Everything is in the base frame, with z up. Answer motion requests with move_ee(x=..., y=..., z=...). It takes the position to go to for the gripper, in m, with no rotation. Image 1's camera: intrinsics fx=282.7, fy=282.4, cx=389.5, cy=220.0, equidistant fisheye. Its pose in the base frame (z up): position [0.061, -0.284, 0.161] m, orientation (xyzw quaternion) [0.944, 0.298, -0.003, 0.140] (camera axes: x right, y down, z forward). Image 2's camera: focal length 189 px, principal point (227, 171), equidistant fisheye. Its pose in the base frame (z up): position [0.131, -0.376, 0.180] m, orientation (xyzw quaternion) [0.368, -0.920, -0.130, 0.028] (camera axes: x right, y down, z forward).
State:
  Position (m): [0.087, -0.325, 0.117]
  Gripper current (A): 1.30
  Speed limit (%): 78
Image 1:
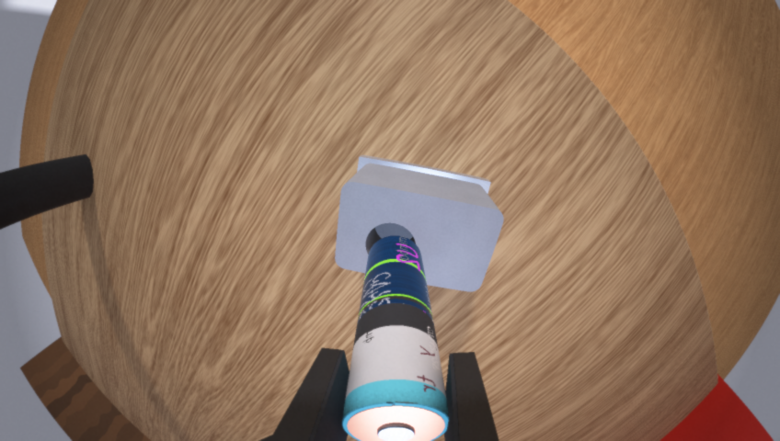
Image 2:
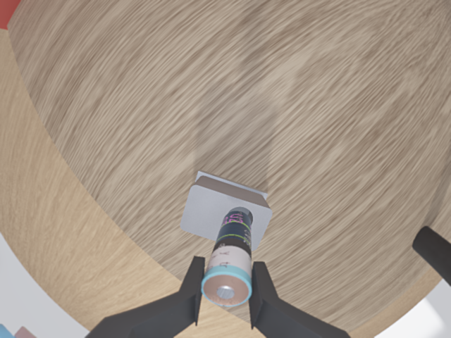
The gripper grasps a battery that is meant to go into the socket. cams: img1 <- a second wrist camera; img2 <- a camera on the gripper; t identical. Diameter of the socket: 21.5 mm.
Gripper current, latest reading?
1.30 A

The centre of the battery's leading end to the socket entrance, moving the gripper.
move_ee(x=0.084, y=-0.325, z=0.107)

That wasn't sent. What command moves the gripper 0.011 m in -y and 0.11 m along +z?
move_ee(x=0.087, y=-0.336, z=0.227)
